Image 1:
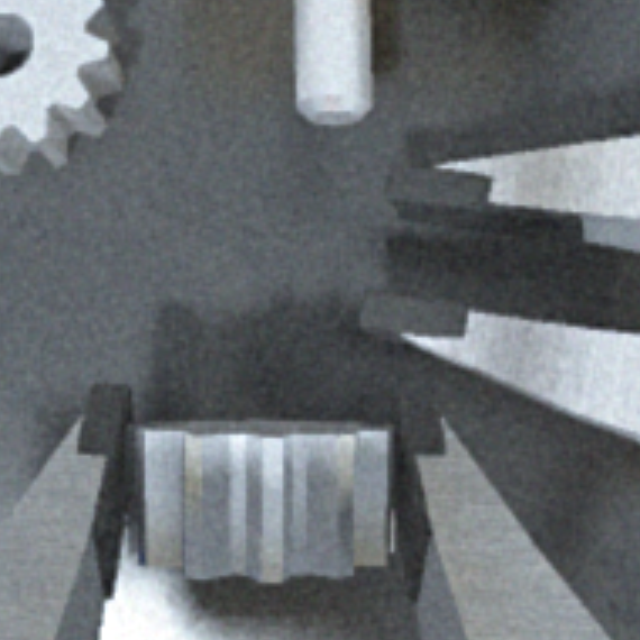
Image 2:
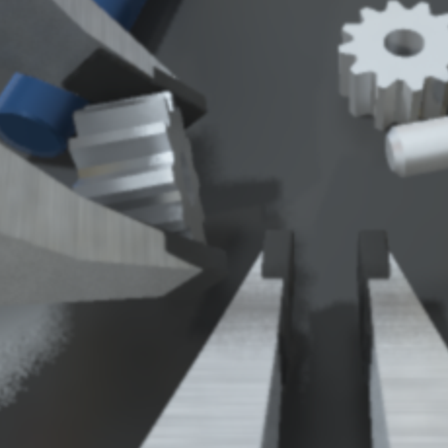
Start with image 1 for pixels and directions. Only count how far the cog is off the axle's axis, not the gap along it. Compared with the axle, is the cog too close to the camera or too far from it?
Too far
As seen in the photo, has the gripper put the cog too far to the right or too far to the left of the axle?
It has put it too far to the left.
